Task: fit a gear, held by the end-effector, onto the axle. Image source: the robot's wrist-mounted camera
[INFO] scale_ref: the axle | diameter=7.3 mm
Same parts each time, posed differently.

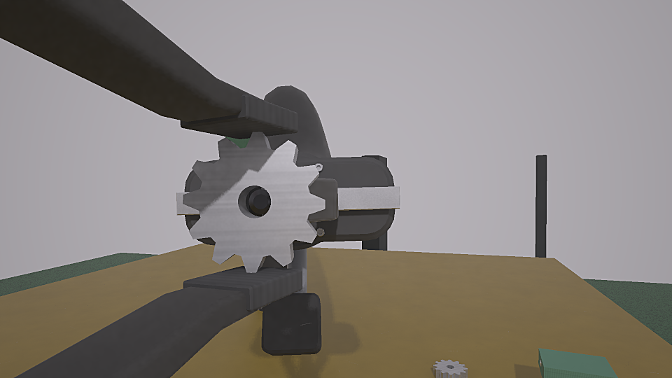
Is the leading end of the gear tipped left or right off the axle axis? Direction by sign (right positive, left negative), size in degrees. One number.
0
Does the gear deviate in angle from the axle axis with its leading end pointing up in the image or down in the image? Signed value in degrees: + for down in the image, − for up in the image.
0

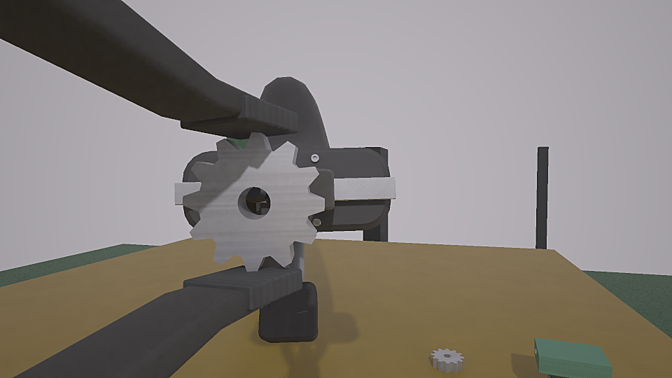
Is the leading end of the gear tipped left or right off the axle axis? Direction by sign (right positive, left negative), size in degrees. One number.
+1
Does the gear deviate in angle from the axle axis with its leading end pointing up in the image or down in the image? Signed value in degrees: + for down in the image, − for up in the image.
-3

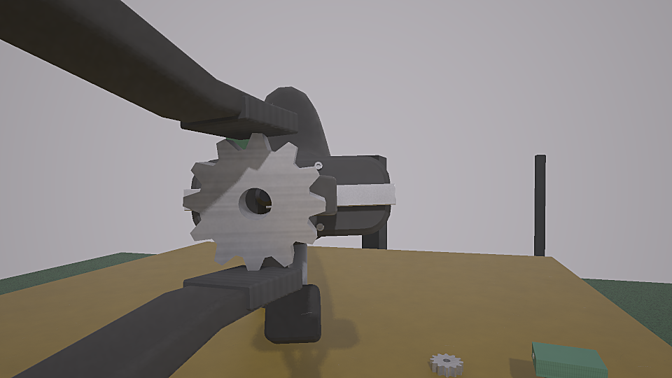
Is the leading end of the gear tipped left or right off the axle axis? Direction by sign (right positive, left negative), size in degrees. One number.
-1
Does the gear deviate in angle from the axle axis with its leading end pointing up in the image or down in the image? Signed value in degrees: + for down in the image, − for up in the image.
-7

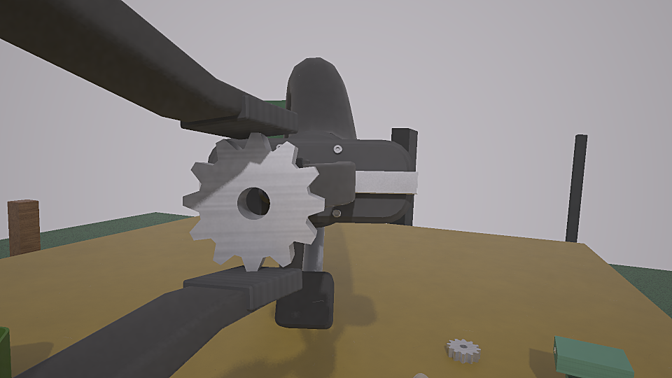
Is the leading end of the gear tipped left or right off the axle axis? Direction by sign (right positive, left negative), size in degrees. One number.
-2
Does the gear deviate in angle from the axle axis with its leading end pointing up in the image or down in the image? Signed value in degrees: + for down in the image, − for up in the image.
0

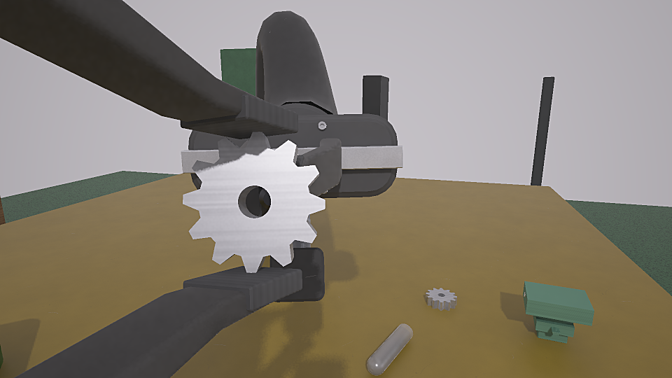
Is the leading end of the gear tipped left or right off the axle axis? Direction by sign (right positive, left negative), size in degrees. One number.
0
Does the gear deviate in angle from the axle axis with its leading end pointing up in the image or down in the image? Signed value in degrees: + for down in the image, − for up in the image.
+12

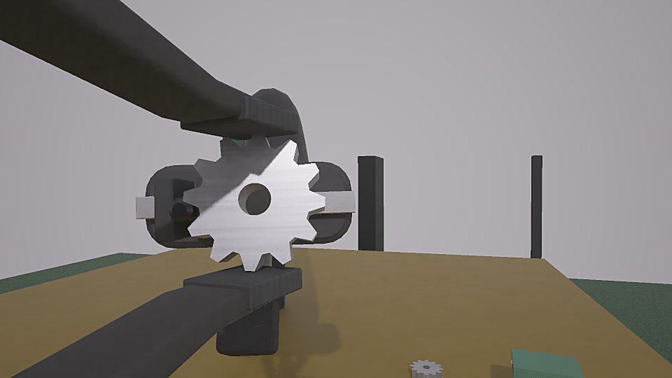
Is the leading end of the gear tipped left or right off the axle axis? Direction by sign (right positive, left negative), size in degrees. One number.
0
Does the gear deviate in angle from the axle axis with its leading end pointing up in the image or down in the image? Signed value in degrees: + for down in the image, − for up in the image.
+8

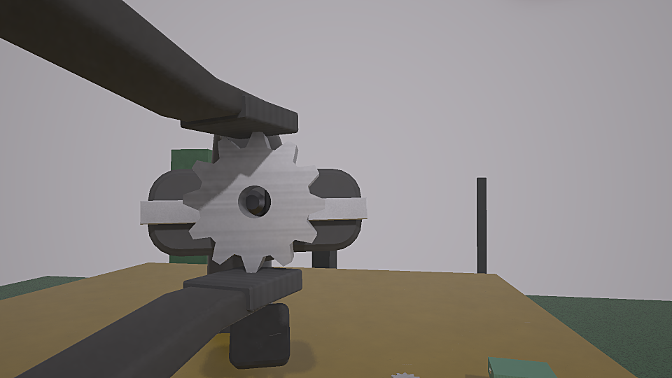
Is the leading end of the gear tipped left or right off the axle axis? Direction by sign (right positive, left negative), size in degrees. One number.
+7
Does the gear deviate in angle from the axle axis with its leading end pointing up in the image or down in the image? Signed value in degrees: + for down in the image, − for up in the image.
-3

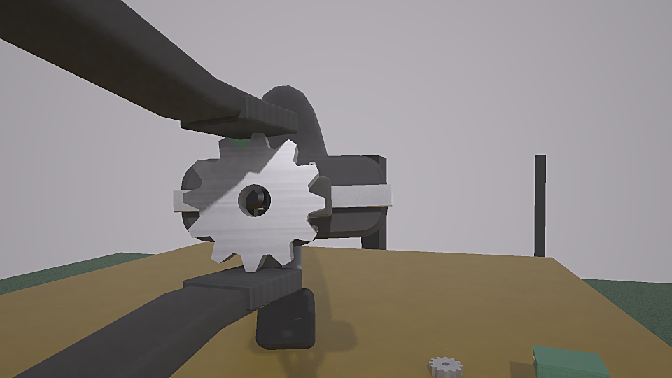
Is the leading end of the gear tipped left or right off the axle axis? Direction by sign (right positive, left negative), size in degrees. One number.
0
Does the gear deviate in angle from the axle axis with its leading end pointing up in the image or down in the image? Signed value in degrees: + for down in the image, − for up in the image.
+4
